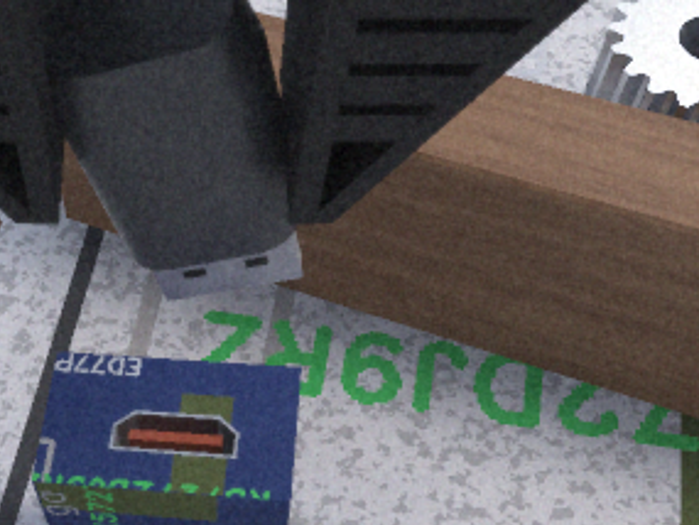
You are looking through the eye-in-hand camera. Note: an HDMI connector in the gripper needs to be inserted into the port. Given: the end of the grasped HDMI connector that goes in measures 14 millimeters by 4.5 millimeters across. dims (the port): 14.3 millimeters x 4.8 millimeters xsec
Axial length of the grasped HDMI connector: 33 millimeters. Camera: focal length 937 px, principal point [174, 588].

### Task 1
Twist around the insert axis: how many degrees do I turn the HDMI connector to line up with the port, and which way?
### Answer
7°, clockwise
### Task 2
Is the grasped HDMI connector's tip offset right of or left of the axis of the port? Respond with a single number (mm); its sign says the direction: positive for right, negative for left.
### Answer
7.2
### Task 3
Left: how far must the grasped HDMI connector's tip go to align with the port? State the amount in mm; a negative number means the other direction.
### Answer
7.2
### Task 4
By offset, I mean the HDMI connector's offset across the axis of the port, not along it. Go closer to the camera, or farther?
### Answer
Closer.
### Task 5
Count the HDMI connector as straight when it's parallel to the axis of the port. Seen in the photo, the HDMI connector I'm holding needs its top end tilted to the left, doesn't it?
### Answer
No
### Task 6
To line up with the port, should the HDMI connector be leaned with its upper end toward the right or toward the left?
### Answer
Its upper end should be leaned toward the right.
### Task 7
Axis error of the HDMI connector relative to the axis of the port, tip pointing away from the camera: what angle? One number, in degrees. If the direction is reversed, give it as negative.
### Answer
9
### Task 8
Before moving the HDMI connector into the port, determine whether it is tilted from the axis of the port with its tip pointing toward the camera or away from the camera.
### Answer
away
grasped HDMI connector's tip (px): [233, 271]
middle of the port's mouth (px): [174, 433]
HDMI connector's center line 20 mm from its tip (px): [182, 138]
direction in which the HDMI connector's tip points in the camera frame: [0.27, 0.23, 0.93]
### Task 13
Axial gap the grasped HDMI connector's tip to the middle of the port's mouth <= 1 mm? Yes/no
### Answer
no
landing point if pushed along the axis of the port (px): [232, 382]
